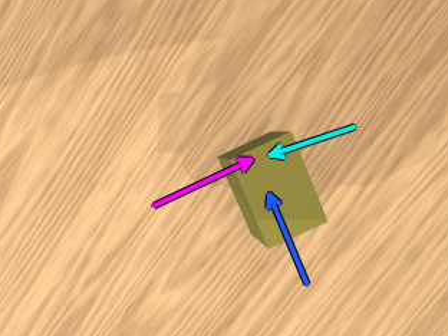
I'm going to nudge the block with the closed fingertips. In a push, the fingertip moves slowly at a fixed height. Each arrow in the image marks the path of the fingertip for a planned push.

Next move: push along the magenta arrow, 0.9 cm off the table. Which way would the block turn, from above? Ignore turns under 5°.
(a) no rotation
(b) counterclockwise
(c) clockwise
c
